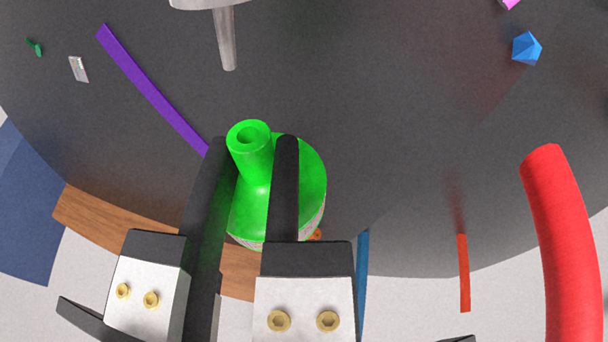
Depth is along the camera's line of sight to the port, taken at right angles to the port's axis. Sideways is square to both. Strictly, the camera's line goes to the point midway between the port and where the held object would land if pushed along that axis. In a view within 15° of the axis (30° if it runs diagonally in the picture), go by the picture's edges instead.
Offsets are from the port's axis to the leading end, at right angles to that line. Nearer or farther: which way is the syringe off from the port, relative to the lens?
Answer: Farther

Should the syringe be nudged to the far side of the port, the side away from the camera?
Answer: No

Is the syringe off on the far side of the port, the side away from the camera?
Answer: Yes

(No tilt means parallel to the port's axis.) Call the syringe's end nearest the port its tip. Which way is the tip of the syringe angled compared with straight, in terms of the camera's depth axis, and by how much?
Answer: Away from the camera, 9°

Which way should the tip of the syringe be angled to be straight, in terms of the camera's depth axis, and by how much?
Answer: Toward the camera, 9°

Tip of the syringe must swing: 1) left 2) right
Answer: 2

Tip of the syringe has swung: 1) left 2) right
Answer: 1
